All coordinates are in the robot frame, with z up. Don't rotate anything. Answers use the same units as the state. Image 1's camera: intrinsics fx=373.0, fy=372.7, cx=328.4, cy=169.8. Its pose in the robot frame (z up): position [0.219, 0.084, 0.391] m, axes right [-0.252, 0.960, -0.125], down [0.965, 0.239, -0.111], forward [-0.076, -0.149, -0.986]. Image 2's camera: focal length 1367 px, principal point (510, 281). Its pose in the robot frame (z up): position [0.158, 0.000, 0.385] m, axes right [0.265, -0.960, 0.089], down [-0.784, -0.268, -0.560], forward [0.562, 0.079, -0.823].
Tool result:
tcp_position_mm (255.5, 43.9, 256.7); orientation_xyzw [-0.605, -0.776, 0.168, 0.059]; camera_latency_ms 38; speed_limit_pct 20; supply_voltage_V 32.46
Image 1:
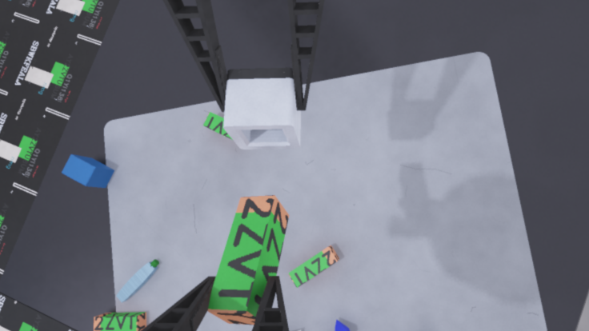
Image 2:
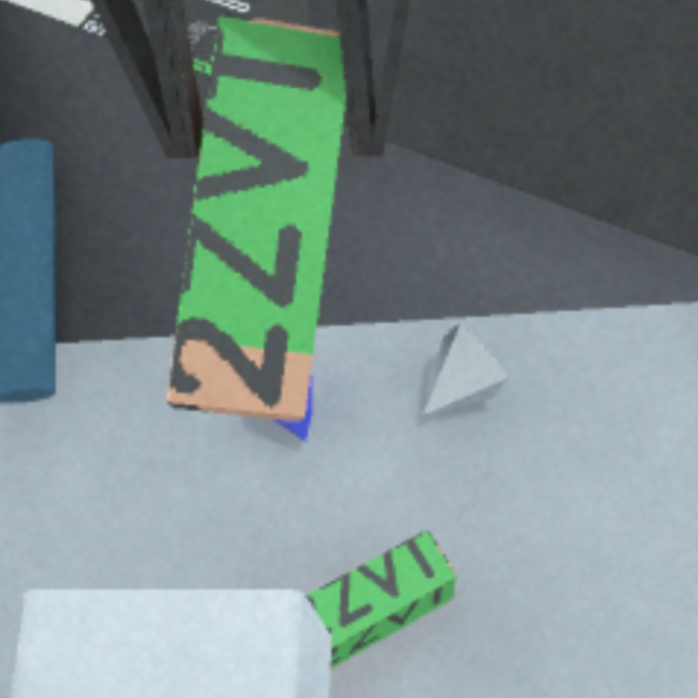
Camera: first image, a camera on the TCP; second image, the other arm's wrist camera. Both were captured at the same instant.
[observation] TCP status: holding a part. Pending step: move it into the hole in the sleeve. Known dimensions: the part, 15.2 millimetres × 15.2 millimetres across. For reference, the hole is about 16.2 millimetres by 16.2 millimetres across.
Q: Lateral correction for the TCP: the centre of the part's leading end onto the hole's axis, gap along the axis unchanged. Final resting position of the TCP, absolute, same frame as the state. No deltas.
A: (253.7, 44.7, 266.0)
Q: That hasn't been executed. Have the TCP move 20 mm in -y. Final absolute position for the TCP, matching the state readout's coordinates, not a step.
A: (255.5, 23.9, 256.7)
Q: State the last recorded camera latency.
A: 38 ms
